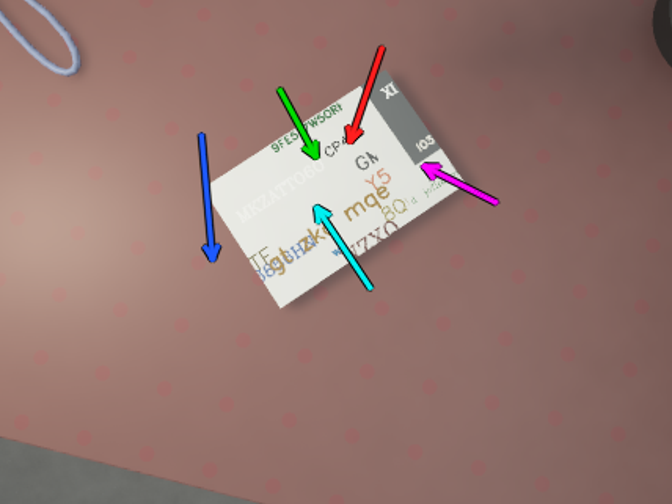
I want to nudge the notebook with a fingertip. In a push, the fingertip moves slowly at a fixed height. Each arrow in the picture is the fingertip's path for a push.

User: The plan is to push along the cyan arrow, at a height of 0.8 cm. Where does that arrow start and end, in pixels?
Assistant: From [370, 288] to [316, 207]

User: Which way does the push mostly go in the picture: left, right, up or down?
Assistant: up

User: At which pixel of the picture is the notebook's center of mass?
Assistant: [334, 187]

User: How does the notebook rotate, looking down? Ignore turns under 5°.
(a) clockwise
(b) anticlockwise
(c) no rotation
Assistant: a
